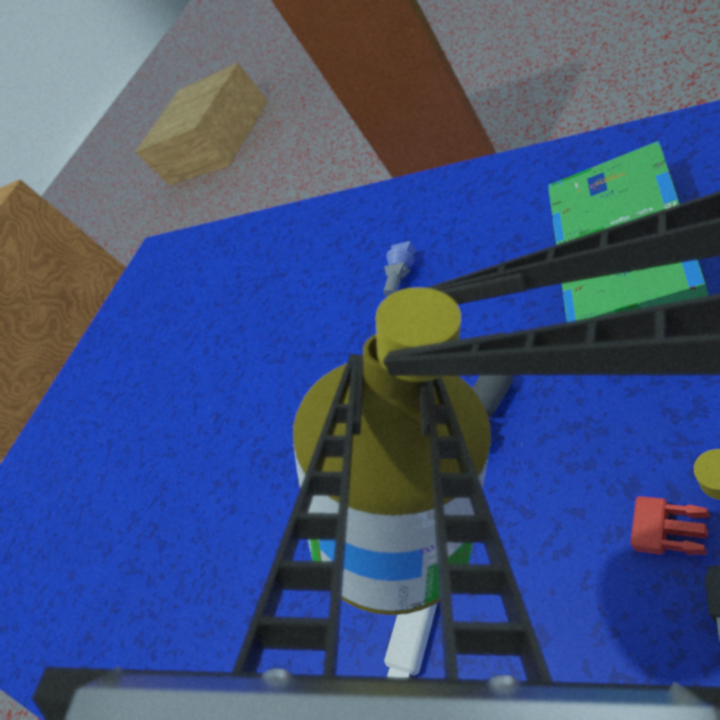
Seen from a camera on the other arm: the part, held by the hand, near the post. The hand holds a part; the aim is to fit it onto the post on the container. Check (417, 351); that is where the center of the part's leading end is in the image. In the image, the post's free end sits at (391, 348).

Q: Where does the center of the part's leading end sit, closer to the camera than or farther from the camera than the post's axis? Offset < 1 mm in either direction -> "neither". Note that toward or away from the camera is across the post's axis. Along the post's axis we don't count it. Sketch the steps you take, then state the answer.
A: Leading end at (417, 351), post at (391, 348)
Gap along the axis ≈ 2.1 mm
Pushed straight on, it lands at (417, 357)
Its miss has a component of 8.2 px closer to the camera
Scale that way ≈ 2.38 px/mm
Offset = 8.2 / 2.38 = 3.4 mm
So: Closer
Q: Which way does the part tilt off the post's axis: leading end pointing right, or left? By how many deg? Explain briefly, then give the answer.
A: Leading end at (417, 351)
10 mm back along its center line: (418, 326)
If it were straight, that would be at (418, 323)
The difference has a component of 0.9 px left
At about 3.76 px/mm, that's 0.9 / 3.76 = 0.2 mm
Its rear end leans asin(0.2 / 10) = 1° that way, so its leading end points right
So: Right, 1°
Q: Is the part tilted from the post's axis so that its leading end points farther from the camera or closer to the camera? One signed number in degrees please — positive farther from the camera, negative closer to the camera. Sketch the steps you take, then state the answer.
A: Leading end at (417, 351)
10 mm back along its center line: (418, 326)
If it were straight, that would be at (418, 323)
The difference has a component of 2.1 px closer to the camera
At about 2.4 px/mm, that's 2.1 / 2.4 = 0.9 mm
Its rear end leans asin(0.9 / 10) = 5° that way, so its leading end points farther from the camera
So: 5
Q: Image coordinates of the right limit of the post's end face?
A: (420, 349)
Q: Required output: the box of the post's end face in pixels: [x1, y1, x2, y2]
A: [363, 329, 420, 368]
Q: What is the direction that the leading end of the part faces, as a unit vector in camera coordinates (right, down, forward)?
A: [0.06, 0.67, 0.74]
